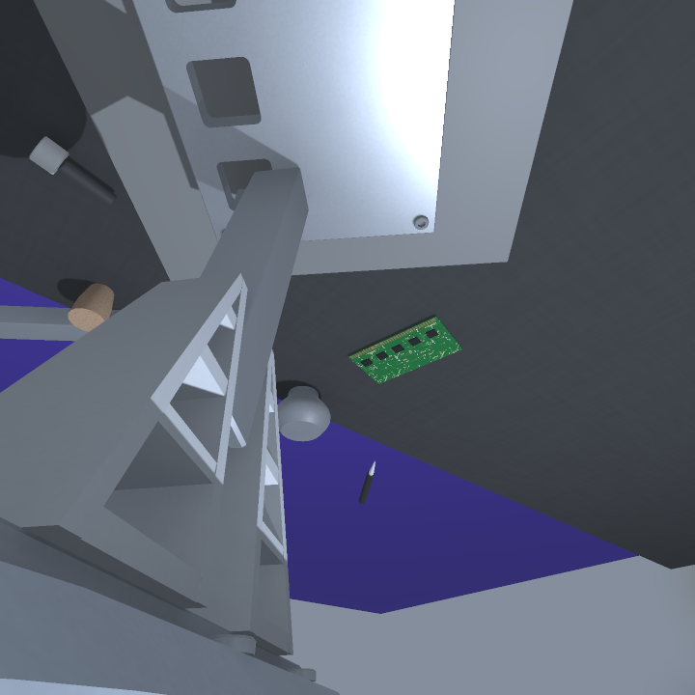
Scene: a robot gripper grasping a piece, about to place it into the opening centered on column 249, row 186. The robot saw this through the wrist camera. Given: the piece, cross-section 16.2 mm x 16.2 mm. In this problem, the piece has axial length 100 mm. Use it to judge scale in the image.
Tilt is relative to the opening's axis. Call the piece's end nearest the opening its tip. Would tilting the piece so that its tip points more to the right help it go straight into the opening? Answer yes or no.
no

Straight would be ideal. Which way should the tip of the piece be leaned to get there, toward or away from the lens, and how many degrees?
Toward the lens, 4°

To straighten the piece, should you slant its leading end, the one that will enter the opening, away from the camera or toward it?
toward

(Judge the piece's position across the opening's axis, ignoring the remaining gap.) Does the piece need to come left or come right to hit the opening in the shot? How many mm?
Left, 11 mm

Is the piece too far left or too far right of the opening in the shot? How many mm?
Right, 11 mm

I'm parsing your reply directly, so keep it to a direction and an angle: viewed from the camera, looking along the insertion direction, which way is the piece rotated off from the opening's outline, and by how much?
counterclockwise 4°

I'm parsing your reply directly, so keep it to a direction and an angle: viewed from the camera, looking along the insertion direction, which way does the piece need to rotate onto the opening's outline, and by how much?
clockwise 4°

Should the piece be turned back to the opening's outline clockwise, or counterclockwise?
clockwise
